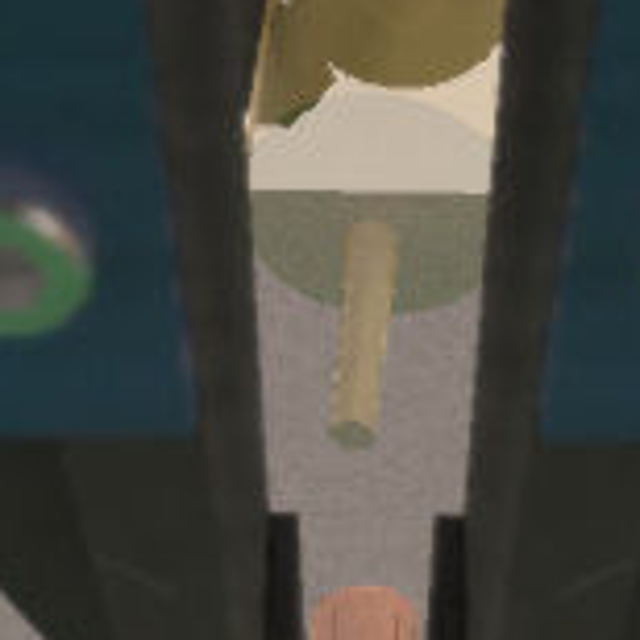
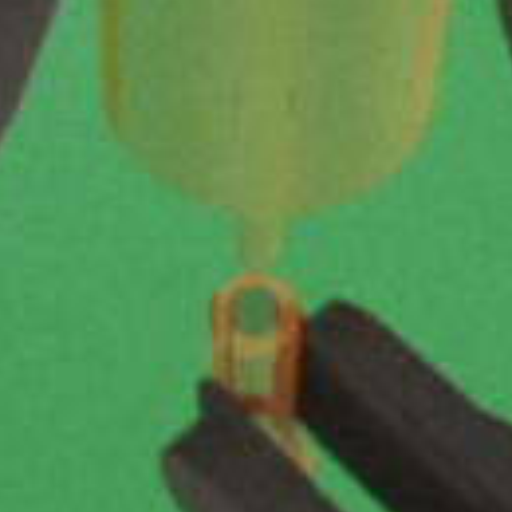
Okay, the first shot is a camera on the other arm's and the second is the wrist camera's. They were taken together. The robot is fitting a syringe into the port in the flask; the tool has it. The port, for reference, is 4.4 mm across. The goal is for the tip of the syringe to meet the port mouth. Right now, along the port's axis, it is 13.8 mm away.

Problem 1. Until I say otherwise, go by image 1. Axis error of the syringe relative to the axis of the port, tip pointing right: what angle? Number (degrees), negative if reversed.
-4
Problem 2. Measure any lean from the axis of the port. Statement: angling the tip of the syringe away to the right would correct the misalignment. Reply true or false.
true
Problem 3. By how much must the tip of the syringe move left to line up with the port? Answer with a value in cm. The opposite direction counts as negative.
-0.11
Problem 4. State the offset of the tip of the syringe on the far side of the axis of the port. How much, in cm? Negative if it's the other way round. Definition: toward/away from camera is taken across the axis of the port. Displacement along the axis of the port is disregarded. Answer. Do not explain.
-0.12
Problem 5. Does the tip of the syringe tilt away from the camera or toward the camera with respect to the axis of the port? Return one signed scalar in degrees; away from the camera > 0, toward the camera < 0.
-2
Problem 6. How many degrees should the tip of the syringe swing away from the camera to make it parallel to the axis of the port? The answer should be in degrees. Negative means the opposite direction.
2
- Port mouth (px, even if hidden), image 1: (365, 611)
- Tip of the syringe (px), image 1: (351, 435)
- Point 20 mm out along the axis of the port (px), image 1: (367, 378)
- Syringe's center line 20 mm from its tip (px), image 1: (374, 231)
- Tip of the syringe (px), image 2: (254, 249)
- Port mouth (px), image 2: (253, 310)
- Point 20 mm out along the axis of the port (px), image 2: (253, 188)
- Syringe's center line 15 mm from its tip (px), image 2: (261, 132)
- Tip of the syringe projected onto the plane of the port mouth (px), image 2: (254, 330)
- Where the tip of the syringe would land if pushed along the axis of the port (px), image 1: (349, 601)
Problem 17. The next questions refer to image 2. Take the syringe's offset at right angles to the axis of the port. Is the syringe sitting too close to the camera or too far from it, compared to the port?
Too close
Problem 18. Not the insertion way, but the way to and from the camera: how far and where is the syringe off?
1.7 mm too close to the camera
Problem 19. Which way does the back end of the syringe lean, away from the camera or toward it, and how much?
Away from the camera, 4 degrees.
